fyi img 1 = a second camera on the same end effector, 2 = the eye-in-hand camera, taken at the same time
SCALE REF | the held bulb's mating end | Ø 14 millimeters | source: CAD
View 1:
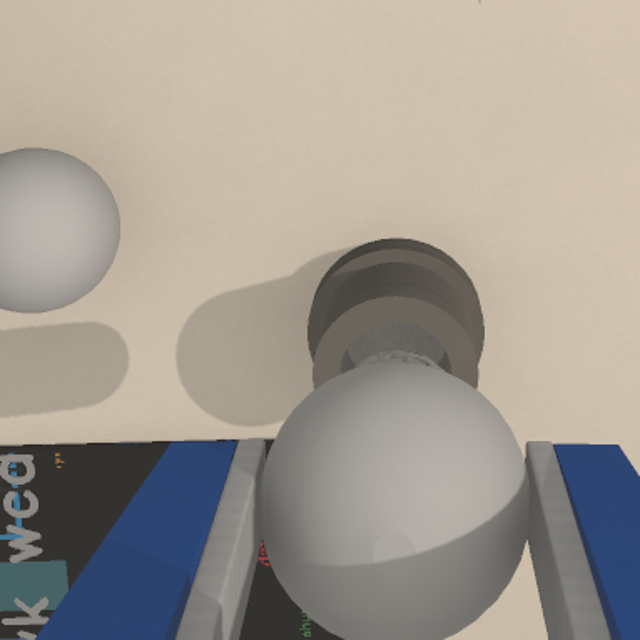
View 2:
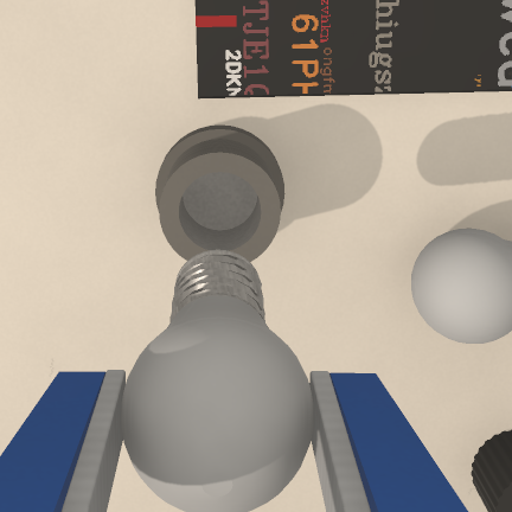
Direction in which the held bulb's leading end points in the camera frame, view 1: [-0.01, -0.02, 1.00]

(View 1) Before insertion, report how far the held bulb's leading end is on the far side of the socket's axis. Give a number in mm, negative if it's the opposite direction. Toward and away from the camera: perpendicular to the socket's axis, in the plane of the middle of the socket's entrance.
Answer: -5.9

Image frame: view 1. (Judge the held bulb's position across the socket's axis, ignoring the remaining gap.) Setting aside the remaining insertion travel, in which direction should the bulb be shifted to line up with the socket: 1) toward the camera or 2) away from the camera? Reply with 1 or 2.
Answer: 2
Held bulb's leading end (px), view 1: (397, 408)
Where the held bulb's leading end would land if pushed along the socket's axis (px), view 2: (218, 242)

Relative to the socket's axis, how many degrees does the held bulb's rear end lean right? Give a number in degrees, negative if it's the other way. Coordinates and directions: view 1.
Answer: 0

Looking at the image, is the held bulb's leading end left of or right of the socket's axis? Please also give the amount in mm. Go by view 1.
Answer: Right, 0.2 mm
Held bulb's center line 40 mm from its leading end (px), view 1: (394, 551)
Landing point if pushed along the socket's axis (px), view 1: (397, 334)

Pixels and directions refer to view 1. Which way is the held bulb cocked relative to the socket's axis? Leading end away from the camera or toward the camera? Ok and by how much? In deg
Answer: Away, 10°

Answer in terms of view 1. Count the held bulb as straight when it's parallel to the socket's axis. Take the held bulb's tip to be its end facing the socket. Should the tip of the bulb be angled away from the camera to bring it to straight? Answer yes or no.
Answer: no
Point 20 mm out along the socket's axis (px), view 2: (219, 245)
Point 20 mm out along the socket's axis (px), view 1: (394, 445)
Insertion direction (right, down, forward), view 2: [-0.01, -0.20, 0.98]
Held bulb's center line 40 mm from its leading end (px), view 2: (217, 481)
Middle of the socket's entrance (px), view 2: (219, 212)
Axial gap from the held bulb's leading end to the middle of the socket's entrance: 22.5 mm
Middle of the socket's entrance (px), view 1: (395, 375)
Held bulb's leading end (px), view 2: (218, 286)

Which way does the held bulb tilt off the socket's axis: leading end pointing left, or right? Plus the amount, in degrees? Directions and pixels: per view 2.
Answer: 0°
